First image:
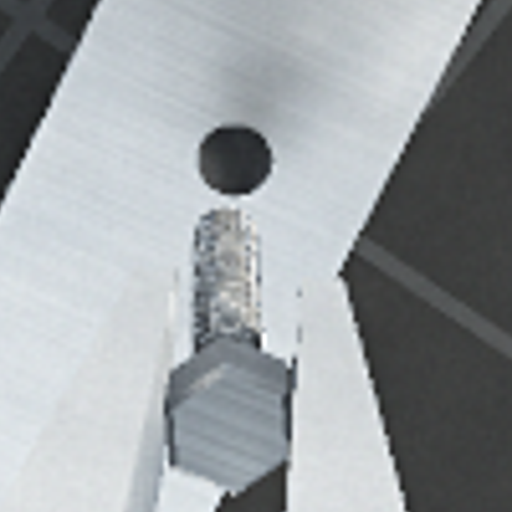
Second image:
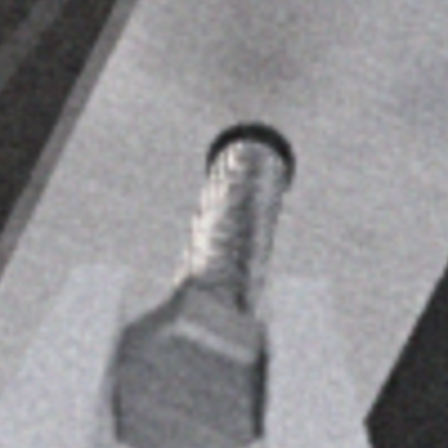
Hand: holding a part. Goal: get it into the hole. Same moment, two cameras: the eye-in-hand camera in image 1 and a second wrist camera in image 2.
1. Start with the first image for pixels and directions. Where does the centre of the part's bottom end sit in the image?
x=225, y=234
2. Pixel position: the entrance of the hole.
x=234, y=160
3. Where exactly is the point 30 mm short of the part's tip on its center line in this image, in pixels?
x=229, y=428
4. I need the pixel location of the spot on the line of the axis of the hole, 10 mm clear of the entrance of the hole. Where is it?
x=226, y=208
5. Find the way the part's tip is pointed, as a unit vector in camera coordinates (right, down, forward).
[-0.10, -0.20, 0.98]
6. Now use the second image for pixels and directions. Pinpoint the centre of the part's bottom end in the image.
x=249, y=175
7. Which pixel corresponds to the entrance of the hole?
x=250, y=165
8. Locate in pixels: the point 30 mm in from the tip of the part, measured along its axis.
x=186, y=398
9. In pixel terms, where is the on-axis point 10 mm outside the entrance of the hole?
x=245, y=224
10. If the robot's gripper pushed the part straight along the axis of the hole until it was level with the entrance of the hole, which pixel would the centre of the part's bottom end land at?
x=253, y=127
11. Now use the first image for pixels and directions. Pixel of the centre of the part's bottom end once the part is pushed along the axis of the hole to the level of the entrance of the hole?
x=232, y=191
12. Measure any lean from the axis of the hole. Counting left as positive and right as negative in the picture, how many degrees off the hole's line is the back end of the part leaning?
-4.1°
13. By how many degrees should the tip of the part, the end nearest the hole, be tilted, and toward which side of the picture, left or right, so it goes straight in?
4.1° to the right
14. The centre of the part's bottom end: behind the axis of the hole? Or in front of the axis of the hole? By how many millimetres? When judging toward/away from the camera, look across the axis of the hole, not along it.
Behind, 3 mm
